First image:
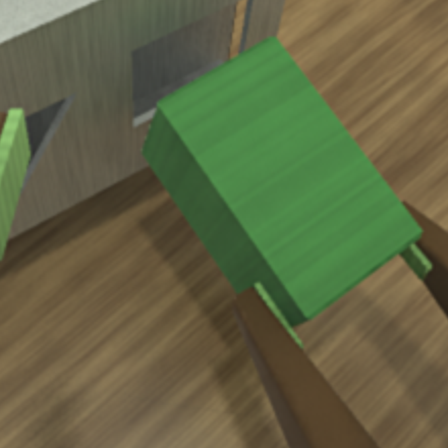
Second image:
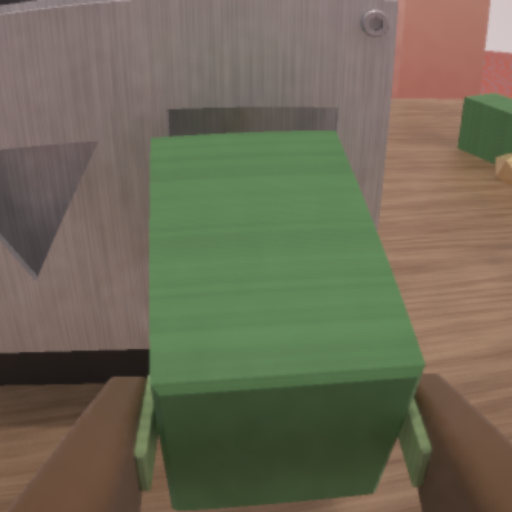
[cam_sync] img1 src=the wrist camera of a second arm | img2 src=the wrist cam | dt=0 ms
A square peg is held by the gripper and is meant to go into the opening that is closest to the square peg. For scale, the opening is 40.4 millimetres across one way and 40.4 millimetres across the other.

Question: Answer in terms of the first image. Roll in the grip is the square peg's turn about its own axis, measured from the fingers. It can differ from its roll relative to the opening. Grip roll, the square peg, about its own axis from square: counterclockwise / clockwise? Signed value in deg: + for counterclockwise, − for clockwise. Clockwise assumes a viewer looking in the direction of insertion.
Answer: -1
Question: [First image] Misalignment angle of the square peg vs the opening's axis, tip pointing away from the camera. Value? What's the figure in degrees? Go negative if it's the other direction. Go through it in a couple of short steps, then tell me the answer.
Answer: If it were straight, the square peg would be seen about 64° from end-on
It's seen about 77° from end-on
Its rear end leans 77 - 64 = 13° away from the camera, so its tip points towards the camera
Answer: -13
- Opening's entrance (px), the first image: [191, 63]
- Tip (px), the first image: [202, 94]
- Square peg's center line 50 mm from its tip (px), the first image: [304, 236]
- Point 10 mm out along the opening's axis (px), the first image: [209, 87]
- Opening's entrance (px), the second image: [252, 184]
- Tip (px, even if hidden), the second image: [242, 202]
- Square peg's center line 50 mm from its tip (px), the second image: [270, 371]
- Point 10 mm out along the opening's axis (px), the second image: [255, 200]
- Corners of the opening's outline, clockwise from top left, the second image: [167, 109], [337, 107], [328, 253], [176, 256]
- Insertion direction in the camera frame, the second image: [-0.01, -0.64, 0.77]
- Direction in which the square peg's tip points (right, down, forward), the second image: [-0.08, -0.78, 0.62]
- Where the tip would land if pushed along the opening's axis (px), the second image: [241, 184]
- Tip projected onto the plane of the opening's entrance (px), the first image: [182, 67]
